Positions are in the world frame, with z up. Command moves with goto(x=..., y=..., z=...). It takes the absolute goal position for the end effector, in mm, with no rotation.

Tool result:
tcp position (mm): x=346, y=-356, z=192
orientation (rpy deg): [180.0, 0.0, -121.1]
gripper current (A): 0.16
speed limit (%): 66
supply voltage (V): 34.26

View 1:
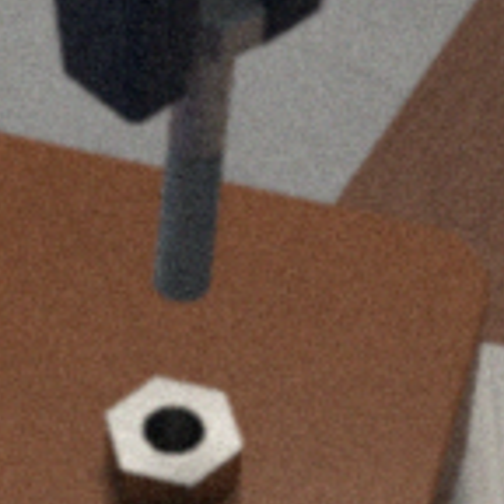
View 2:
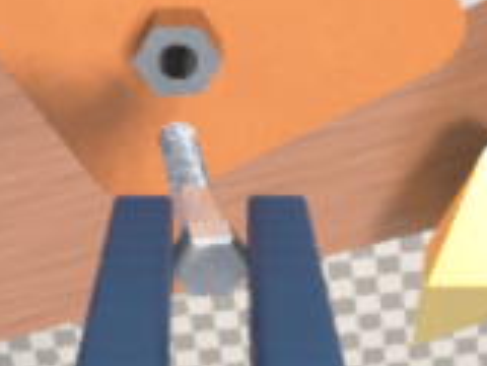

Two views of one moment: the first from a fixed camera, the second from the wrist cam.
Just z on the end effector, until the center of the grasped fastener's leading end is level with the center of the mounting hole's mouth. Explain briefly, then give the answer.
Now at x=346, y=-356, z=192
Move by x=0, y=0, z=-19
x: 346 + 0 = 346
y: -356 + 0 = -356
z: 192 - 19 = 173
Answer: goto(x=346, y=-356, z=173)
